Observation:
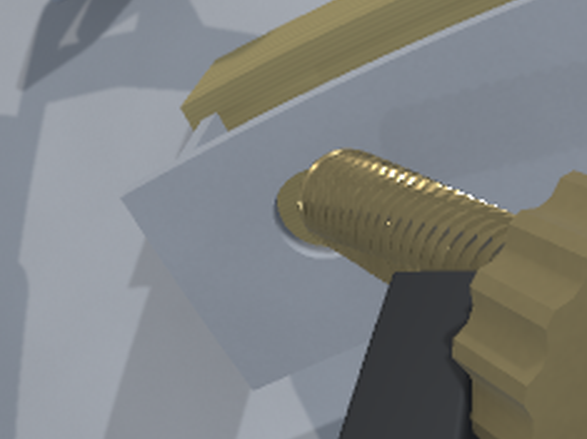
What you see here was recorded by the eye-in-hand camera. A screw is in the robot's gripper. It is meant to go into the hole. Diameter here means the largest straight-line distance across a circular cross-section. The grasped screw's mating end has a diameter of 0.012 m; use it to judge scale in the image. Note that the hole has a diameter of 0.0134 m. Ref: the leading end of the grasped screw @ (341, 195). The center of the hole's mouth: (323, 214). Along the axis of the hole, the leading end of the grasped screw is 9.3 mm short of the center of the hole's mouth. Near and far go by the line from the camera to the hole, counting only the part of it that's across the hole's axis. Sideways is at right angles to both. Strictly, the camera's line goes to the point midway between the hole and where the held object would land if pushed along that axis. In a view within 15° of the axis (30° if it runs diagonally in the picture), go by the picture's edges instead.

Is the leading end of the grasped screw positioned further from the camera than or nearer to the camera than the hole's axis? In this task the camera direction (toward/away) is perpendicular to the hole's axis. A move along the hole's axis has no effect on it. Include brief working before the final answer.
Leading end at (341, 195), hole at (323, 214)
Gap along the axis ≈ 9.3 mm
Pushed straight in, it lands at (347, 164)
Its miss has a component of 53.3 px nearer to the camera
Scale that way ≈ 7.0 px/mm
Offset = 53.3 / 7.0 = 7.6 mm
Answer: Nearer

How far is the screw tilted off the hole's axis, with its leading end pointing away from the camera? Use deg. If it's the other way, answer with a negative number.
18

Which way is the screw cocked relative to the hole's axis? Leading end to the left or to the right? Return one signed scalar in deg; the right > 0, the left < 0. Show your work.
Leading end at (341, 195)
30 mm back along its center line: (475, 265)
If it were straight, that would be at (313, 334)
The difference has a component of 143.7 px to the right
At about 10.72 px/mm, that's 143.7 / 10.72 = 13.4 mm
Its rear end leans asin(13.4 / 30) = 27° that way, so its leading end points to the left
Answer: -27

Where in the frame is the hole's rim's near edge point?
(333, 168)

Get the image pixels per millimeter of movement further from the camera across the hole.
6.8

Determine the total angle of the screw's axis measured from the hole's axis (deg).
31°
